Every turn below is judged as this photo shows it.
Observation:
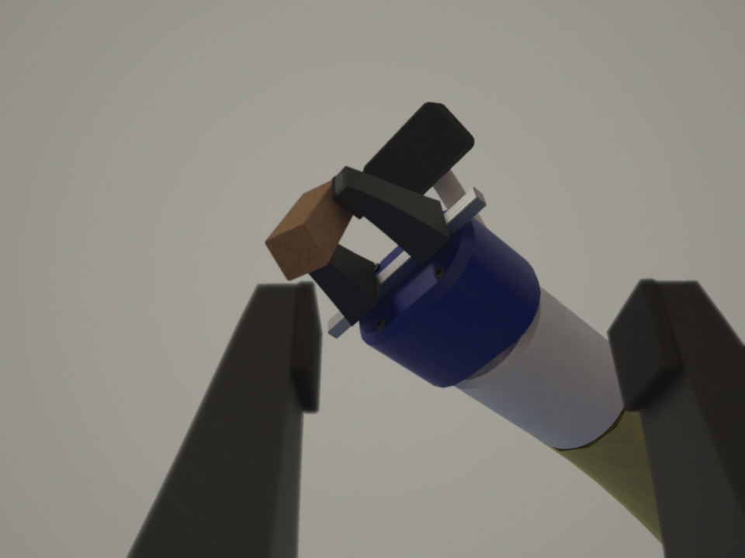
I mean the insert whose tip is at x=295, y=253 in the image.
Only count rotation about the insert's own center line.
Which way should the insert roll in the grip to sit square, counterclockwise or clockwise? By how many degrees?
20° counterclockwise
